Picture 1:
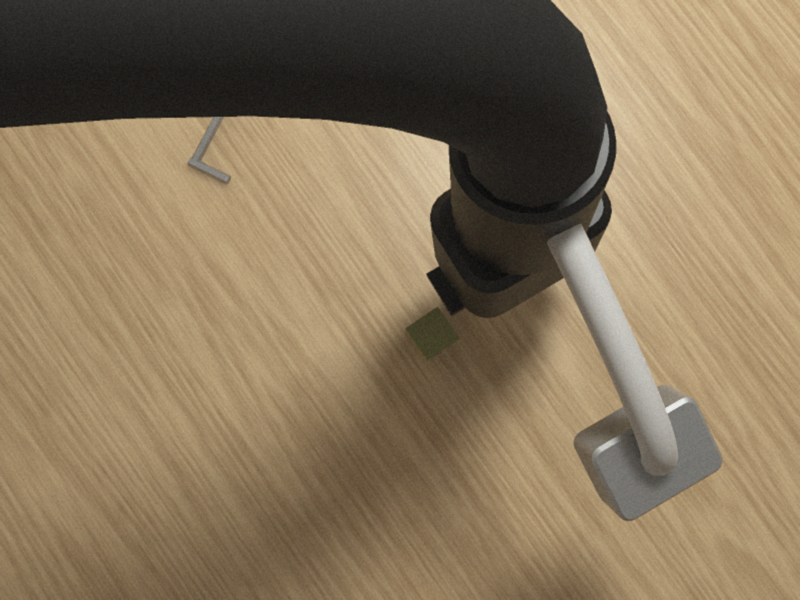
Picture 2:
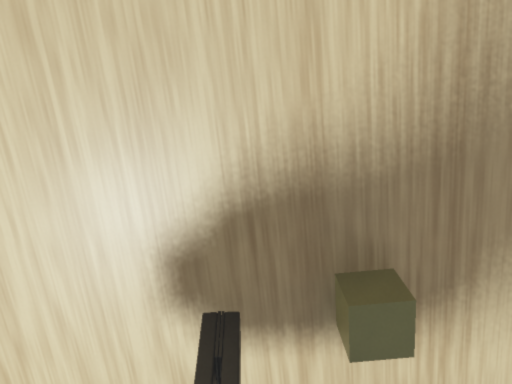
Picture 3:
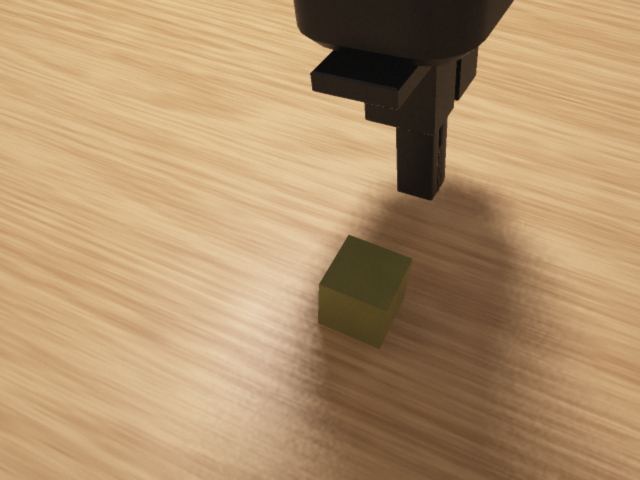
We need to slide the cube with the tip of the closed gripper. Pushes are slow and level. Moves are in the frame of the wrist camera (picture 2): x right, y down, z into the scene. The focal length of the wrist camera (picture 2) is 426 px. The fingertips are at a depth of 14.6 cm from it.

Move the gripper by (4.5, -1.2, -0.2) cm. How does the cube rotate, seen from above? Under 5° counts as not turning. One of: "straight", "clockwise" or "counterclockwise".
clockwise

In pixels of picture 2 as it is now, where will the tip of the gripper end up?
(355, 293)

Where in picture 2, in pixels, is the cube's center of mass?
(372, 313)

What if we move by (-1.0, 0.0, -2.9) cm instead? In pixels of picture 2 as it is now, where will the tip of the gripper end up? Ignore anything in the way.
(178, 359)

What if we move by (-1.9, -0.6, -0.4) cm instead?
(163, 311)
